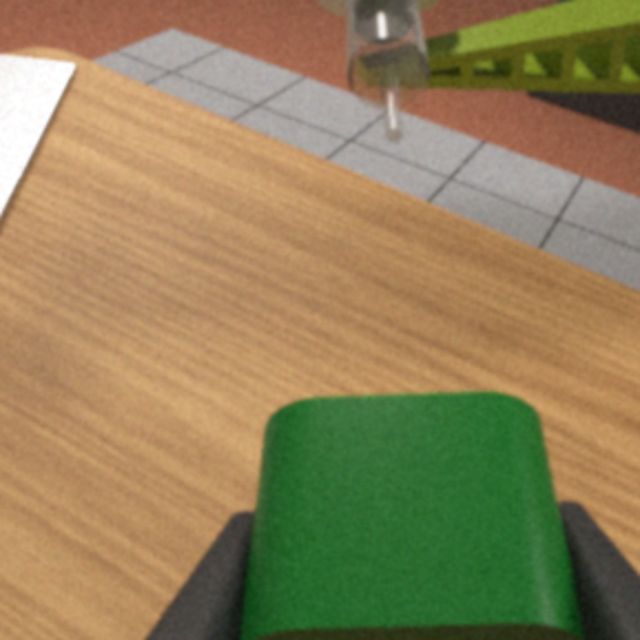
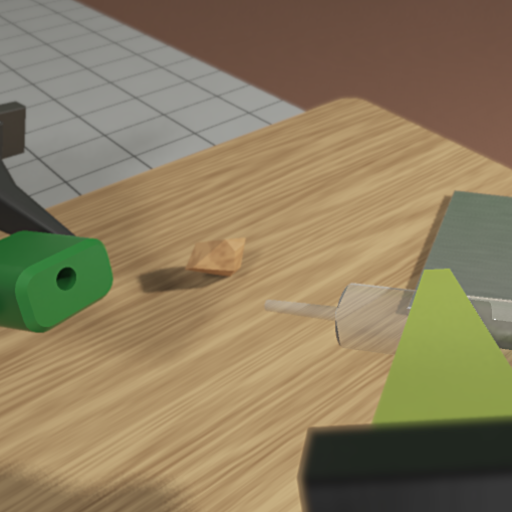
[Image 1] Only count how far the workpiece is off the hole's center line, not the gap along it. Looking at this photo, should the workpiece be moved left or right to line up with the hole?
It should be moved right.
